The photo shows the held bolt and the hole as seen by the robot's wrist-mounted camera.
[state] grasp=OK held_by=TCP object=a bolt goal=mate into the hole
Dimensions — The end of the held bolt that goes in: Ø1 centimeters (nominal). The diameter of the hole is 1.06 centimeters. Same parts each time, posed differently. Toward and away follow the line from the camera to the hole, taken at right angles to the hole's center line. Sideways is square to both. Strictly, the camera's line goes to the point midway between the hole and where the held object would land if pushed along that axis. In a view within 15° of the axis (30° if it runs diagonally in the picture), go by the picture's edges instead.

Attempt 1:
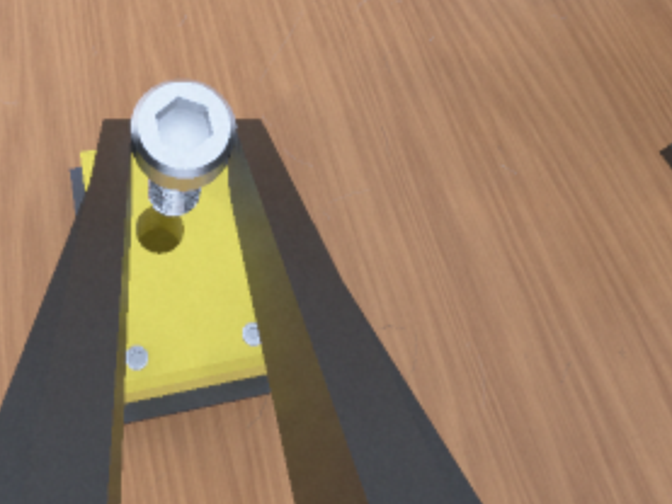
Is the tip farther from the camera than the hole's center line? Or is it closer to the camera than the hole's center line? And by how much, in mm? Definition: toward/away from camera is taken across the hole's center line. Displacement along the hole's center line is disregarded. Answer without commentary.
1 mm closer
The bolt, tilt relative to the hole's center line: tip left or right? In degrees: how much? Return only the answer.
1.0° left
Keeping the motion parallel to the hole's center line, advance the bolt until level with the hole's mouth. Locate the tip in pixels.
(170, 233)

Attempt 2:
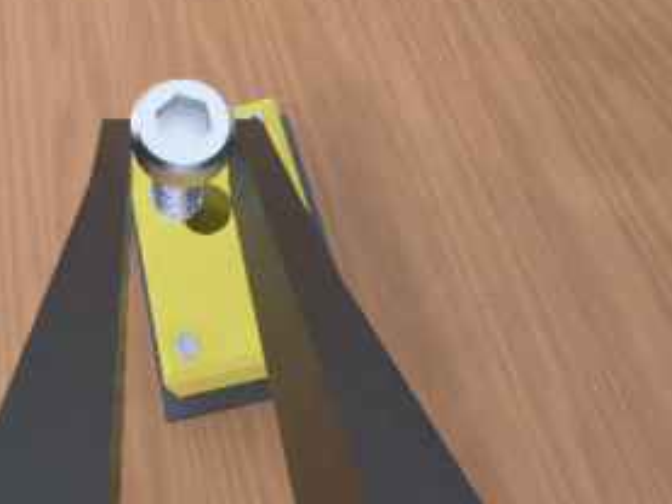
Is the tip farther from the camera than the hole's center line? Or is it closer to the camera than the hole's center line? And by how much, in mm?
1 mm closer
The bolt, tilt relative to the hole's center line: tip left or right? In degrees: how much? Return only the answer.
9.7° left
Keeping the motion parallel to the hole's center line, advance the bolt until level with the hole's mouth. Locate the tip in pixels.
(188, 222)

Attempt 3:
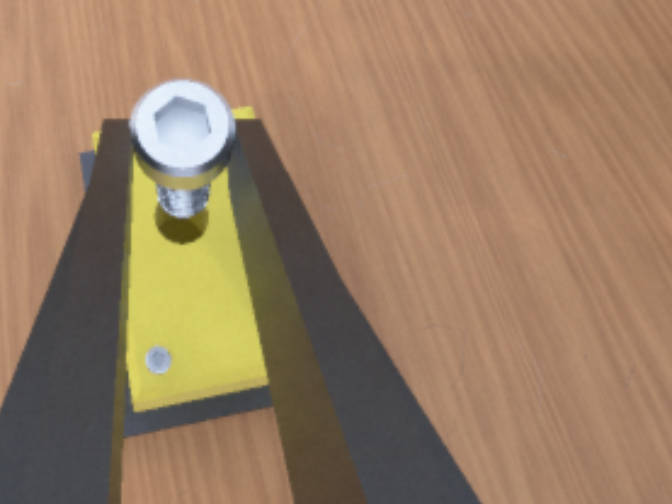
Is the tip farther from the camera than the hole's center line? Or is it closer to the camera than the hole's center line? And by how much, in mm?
2 mm farther
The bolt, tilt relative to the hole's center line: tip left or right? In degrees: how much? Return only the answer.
2.4° right
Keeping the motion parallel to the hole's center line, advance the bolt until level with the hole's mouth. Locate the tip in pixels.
(181, 208)

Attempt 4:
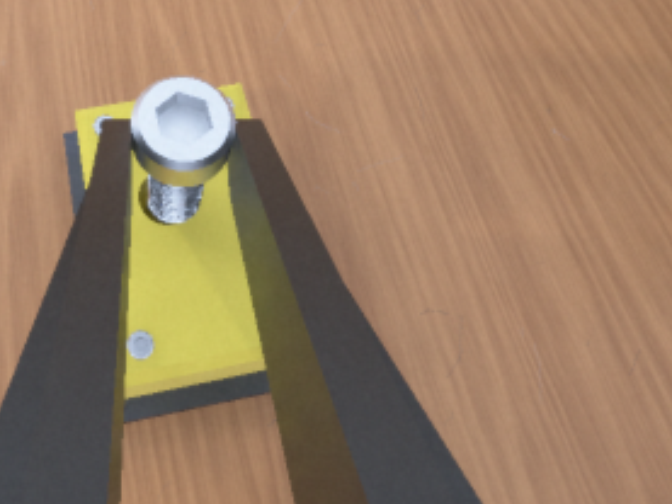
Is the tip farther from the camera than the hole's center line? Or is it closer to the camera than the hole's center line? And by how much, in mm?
1 mm closer
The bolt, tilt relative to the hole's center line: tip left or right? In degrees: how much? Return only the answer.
0.6° left
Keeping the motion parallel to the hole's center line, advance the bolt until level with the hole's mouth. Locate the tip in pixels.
(173, 200)

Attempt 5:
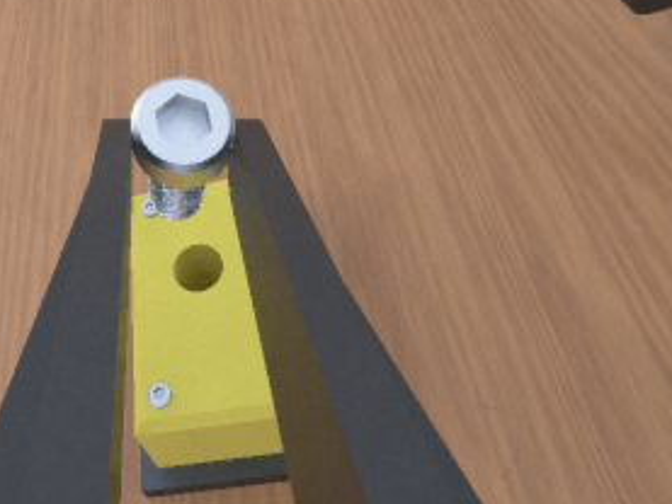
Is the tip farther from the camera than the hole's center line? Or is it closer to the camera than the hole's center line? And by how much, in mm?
1 mm closer
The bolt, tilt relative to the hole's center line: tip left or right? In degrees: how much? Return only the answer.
8.6° left
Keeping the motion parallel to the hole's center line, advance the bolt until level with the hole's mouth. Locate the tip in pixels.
(204, 267)

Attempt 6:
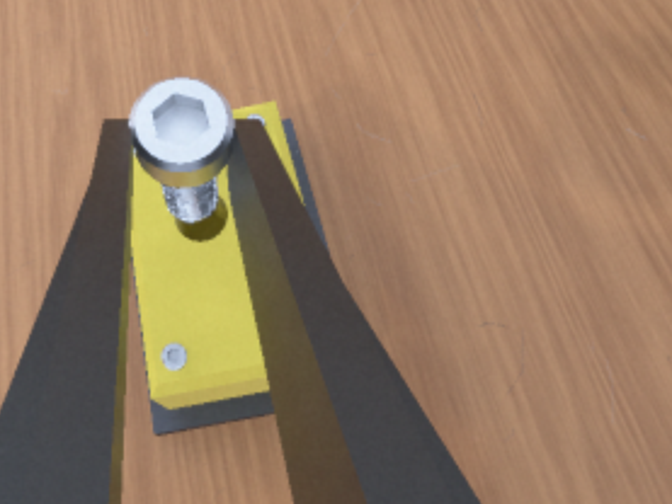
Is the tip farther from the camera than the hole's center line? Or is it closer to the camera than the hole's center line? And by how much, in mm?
0 mm
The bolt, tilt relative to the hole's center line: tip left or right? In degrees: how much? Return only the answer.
5.4° left
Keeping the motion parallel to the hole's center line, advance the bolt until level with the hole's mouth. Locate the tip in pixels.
(199, 214)
